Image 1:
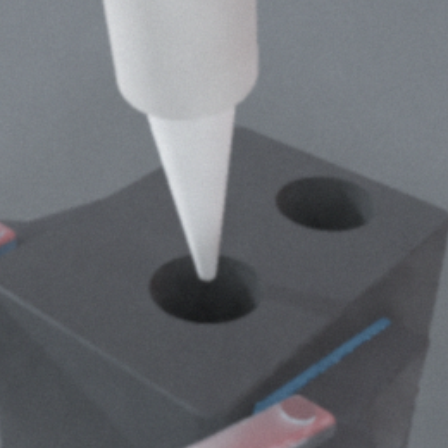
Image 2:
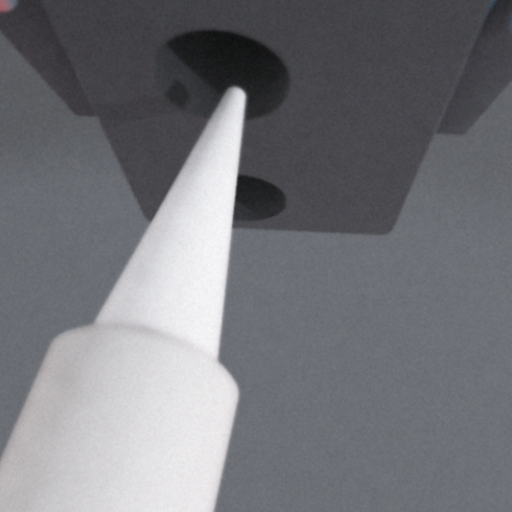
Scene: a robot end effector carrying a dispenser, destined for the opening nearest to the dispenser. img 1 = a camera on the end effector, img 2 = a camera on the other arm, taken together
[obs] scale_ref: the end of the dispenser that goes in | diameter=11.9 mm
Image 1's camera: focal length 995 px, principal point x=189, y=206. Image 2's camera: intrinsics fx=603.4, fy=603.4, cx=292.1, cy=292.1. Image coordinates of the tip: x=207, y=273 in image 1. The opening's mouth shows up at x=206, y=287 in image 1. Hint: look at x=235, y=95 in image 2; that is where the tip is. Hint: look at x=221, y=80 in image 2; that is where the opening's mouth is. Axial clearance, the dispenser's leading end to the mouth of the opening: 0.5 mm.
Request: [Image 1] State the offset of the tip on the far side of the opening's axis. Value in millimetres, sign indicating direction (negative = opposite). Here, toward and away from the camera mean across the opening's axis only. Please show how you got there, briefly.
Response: Image 1: tip at x=207, y=273, opening at x=206, y=287
Image 2: tip at x=235, y=95, opening at x=221, y=80
Let g be the gap along the axis, d the offset away from image 1's camera, and s the offset to the right in image 1
s ≈ 0.0 mm
In image 1 it looks 2.0 mm out along the axis: 0.79 g + 0.61 d = 2.0
In image 2 it looks 1.9 mm across the axis (right is positive): 0.74 d - 0.68 s = 1.9
Solving: g = 0.5 mm, d = 2.6 mm
Final answer: 2.6
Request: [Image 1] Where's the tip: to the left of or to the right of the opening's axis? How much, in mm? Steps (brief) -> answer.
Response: Tip at x=207, y=273, opening at x=206, y=287
Gap along the axis ≈ 0.5 mm
Pushed straight in, it lands at x=207, y=276
Its miss has a component of 0.3 px to the right
Scale that way ≈ 6.82 px/mm
Offset = 0.3 / 6.82 = 0.0 mm
Final answer: 0.0 mm
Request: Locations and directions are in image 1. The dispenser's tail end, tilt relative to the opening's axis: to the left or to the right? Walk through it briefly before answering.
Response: Tip at x=207, y=273
30 mm back along its center line: x=193, y=128
If it were straight, that would be at x=214, y=90
The difference has a component of 19.0 px to the left
At about 7.82 px/mm, that's 19.0 / 7.82 = 2.4 mm
Its tail end leans asin(2.4 / 30) = 5° that way, so its tip points to the right
Final answer: Left
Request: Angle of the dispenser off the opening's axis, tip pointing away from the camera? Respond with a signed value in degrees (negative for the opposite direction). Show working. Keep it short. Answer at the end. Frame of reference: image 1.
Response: If it were straight, the dispenser would be seen about 53° from end-on
It's seen about 37° from end-on
Its tail end leans 53 - 37 = 16° nearer to the camera, so its tip points further from the camera
Final answer: 16
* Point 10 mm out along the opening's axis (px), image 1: x=208, y=230
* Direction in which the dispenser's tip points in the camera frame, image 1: [0.07, 0.65, 0.75]
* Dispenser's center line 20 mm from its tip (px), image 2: x=197, y=213
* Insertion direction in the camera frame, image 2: [0.04, -0.94, 0.32]
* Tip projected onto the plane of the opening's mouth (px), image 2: x=235, y=92
